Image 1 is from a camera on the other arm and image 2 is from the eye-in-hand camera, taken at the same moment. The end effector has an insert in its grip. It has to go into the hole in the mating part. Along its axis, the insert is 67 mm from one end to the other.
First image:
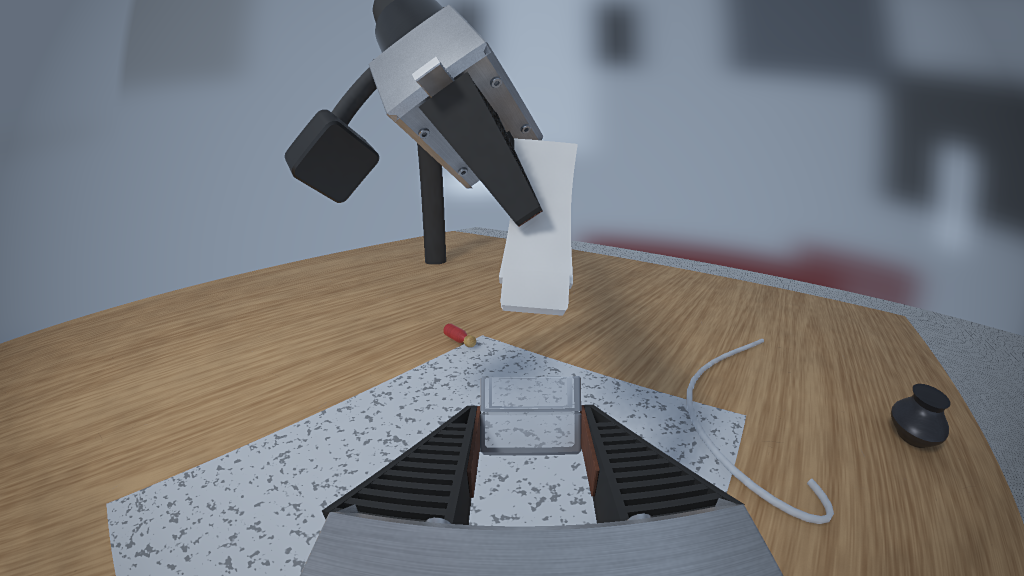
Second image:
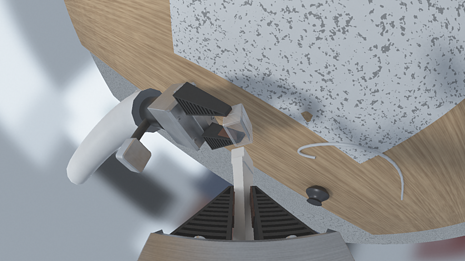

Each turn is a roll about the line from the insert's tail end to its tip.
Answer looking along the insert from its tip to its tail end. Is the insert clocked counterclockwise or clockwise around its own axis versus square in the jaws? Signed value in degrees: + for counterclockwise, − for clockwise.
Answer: -22
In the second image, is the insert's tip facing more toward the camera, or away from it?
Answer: Away
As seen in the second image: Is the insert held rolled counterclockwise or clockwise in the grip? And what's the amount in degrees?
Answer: Counterclockwise, 22°
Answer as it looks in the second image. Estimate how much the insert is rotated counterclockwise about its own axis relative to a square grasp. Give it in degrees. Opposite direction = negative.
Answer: +22
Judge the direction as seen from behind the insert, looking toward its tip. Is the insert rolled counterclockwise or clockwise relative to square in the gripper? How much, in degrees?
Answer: Counterclockwise, 22°
